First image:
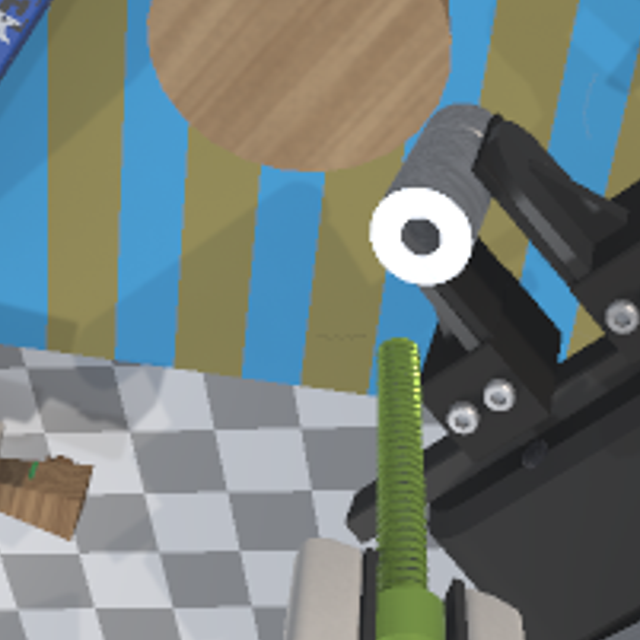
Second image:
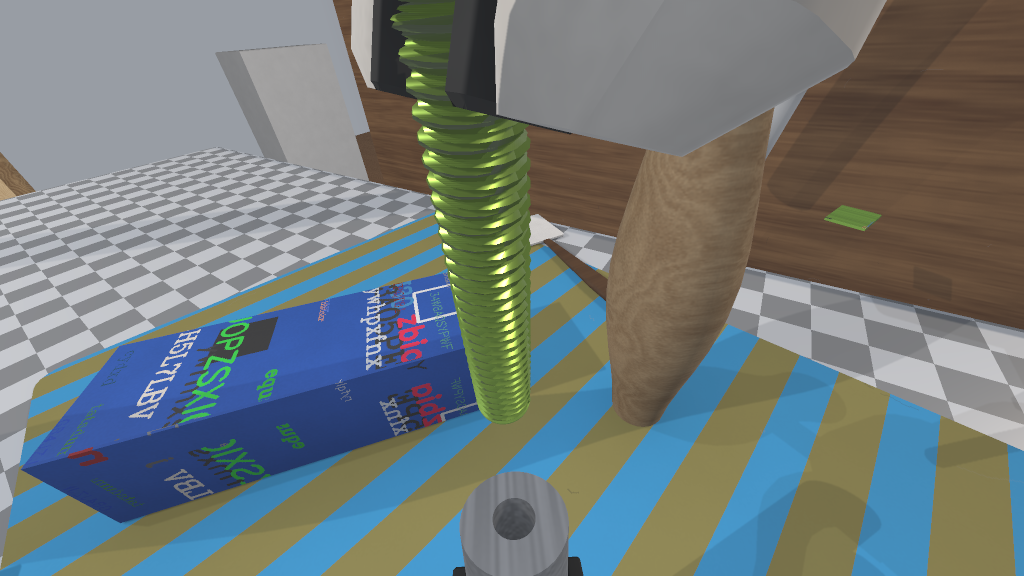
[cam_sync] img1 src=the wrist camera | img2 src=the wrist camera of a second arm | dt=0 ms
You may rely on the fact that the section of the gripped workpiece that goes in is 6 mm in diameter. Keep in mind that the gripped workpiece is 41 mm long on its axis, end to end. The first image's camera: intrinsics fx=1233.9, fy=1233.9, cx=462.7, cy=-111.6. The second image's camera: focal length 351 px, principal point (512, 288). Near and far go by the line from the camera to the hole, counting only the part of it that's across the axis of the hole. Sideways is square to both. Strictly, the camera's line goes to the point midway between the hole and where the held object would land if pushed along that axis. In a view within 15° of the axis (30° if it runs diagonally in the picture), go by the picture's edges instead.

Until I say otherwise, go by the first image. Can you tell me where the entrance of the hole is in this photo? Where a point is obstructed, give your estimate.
(420, 236)

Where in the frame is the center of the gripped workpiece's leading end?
(398, 350)

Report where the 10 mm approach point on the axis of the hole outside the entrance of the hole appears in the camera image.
(405, 267)

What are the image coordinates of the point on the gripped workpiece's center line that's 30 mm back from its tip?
(402, 564)

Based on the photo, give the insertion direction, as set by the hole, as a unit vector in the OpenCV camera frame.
[0.19, -0.19, 0.96]

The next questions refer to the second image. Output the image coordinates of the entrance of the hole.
(514, 517)

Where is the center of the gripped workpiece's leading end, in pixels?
(504, 399)

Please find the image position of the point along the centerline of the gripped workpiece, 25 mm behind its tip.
(481, 201)

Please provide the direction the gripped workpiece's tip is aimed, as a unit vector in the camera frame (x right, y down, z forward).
[0.04, 0.70, 0.71]

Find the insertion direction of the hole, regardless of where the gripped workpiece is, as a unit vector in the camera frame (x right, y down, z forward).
[0.05, 0.93, 0.37]

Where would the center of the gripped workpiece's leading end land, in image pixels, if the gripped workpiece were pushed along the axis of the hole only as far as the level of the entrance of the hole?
(514, 550)

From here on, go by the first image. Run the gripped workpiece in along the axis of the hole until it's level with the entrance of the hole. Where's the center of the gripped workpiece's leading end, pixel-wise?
(438, 260)

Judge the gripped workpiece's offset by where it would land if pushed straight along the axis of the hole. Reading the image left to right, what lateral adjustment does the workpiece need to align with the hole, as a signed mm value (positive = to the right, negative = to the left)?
-4.0 mm

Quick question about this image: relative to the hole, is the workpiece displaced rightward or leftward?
It's displaced rightward.

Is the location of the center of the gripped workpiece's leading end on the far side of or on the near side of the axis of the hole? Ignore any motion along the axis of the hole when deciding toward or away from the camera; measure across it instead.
far side

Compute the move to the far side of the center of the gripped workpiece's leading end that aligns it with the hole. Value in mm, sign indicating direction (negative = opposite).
-2.4

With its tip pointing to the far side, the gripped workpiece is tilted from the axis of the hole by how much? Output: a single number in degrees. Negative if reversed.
-12

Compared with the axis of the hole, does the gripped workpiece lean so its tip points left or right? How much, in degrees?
left, 20°

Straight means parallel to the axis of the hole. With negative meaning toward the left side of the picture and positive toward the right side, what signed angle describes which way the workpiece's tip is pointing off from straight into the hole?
-20°
